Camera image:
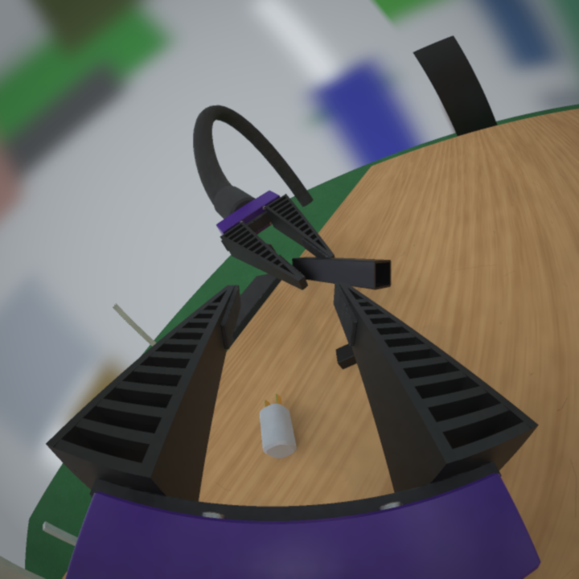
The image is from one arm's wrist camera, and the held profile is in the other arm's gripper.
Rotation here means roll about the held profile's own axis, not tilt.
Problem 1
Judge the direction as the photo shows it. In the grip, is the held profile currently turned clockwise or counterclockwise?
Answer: Clockwise
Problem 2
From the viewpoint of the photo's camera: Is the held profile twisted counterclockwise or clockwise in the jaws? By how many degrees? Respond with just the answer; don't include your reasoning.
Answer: 32° clockwise
